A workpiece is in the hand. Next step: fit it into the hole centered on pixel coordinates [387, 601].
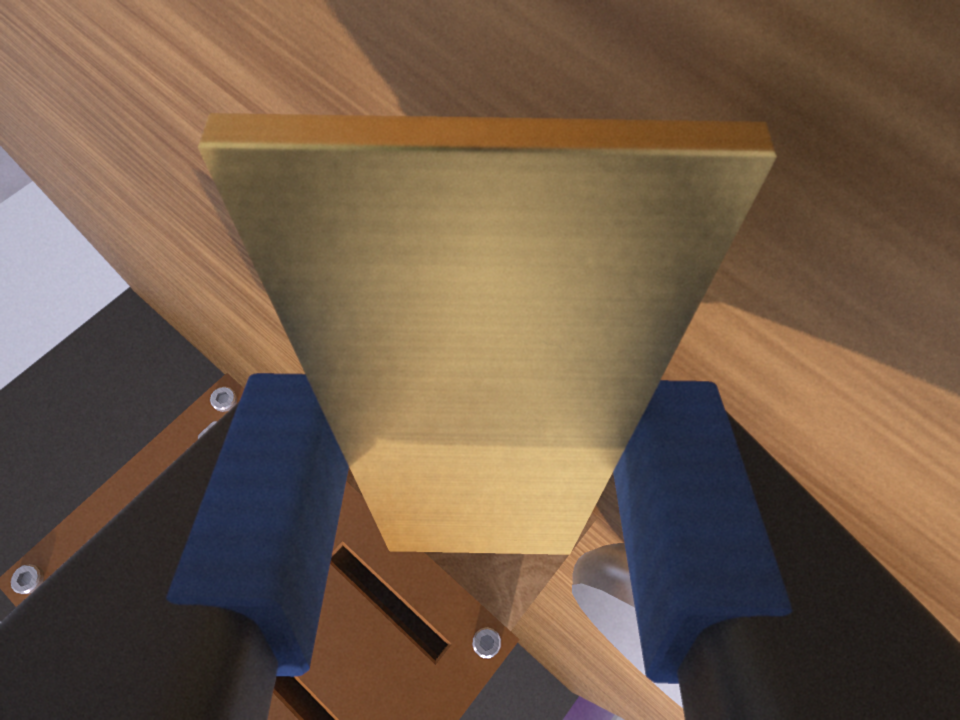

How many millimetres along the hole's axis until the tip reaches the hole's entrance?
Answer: Can't tell exactly when looking along the axis: probably 29 to 47 mm. A look from the side would settle it.
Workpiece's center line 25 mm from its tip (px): x=480, y=502
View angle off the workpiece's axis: 14°
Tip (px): x=479, y=545
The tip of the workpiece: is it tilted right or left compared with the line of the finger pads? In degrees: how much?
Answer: 0°
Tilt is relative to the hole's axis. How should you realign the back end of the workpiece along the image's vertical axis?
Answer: Tilt it down
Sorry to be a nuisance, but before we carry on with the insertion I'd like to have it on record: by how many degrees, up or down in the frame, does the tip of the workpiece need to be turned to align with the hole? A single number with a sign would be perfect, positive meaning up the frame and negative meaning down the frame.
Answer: +7°
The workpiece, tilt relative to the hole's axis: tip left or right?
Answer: Right
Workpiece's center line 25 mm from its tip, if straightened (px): x=486, y=523
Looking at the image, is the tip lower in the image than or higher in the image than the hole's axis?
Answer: Higher
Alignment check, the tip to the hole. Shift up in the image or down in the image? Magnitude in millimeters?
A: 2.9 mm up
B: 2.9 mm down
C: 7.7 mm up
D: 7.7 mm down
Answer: D
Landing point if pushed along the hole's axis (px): x=472, y=567
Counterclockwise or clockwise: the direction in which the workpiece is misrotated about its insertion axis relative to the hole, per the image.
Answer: counterclockwise
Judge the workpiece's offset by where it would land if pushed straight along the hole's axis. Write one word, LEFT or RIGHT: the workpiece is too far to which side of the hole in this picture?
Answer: RIGHT
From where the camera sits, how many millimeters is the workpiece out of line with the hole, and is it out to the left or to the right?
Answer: 20.0 mm, to the right
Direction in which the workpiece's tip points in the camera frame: [0.00, 0.50, 0.87]
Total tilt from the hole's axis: 7°
